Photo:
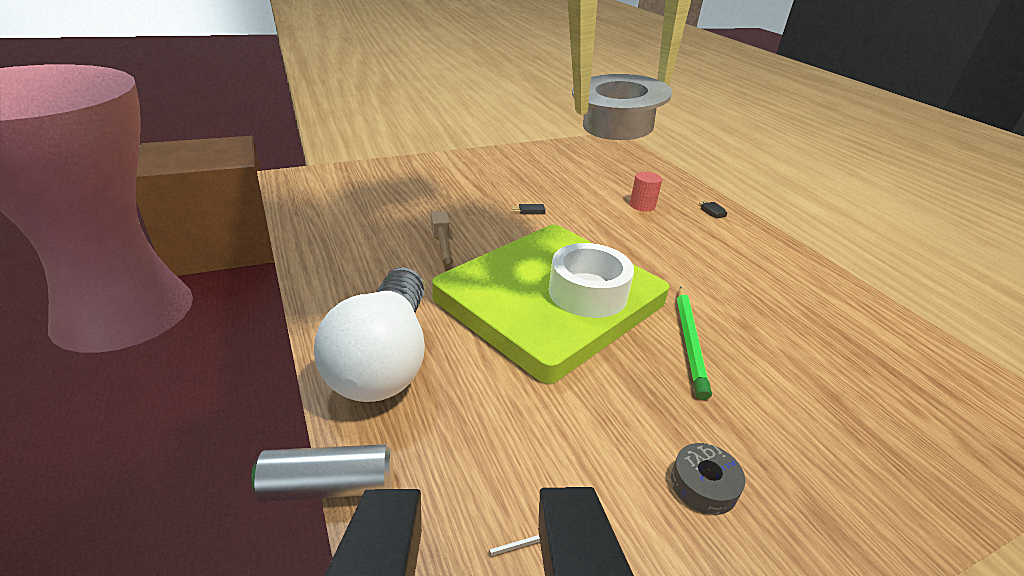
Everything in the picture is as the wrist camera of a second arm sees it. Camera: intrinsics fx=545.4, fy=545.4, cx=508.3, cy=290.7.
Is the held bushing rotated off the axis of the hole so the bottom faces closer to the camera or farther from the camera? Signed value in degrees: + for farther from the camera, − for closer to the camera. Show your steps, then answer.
Bottom at x=618, y=125
10 mm back along its center line: x=619, y=107
If it were straight, that would be at x=621, y=106
The difference has a component of 0.4 px closer to the camera
At about 0.57 px/mm, that's 0.4 / 0.57 = 0.7 mm
Its top leans asin(0.7 / 10) = 4° that way, so its bottom points farther from the camera
So: 4
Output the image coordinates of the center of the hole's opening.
x=593, y=264
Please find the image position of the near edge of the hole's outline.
x=590, y=280
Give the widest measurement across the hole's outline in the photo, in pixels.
60 px
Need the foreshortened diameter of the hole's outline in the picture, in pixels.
32 px
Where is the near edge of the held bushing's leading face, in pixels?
x=615, y=140
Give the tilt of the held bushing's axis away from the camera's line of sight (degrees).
68°
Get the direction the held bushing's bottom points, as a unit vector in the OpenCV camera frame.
[0.03, 0.78, 0.63]
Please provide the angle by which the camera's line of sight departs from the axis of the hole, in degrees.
58°
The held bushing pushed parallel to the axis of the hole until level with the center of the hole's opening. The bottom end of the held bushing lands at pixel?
x=593, y=264
